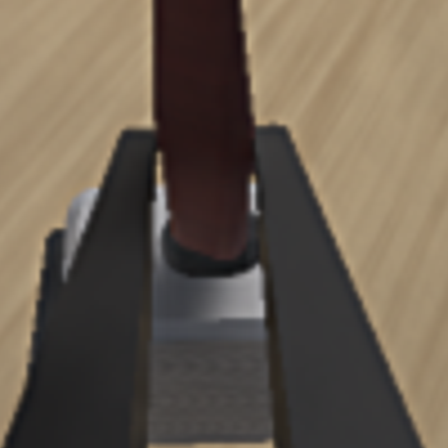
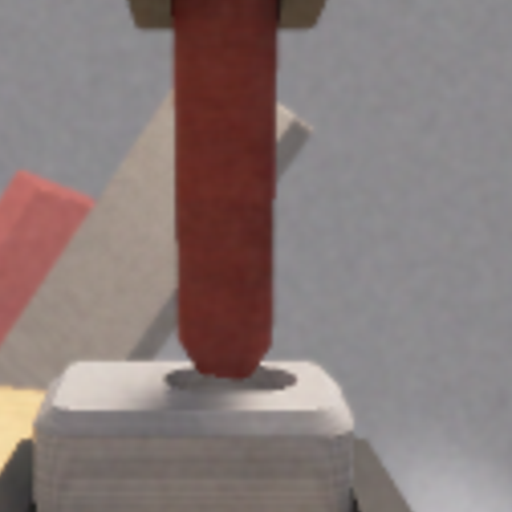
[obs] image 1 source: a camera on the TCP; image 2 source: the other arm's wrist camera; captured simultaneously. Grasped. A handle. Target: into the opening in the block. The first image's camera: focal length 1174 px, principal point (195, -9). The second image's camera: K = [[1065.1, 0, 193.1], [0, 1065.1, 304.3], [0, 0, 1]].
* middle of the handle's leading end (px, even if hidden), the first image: (209, 238)
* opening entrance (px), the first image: (213, 240)
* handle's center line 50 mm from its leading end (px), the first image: (203, 117)
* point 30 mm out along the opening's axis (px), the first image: (213, 154)
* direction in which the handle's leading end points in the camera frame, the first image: [0.02, 0.45, 0.89]
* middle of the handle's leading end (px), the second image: (224, 371)
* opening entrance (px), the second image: (230, 378)
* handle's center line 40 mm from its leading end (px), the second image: (224, 28)
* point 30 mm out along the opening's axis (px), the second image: (232, 126)
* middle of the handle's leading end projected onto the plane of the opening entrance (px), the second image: (224, 378)
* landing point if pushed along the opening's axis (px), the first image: (209, 241)
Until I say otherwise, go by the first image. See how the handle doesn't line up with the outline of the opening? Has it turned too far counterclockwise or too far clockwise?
clockwise
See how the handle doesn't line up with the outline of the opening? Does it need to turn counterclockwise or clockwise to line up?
counterclockwise
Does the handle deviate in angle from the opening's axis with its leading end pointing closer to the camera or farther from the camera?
farther
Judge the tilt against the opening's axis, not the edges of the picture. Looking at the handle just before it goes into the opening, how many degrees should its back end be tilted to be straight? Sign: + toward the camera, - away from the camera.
-6°
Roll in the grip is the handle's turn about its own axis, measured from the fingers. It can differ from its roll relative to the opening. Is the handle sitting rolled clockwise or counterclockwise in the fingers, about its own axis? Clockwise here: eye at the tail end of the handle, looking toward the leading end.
clockwise
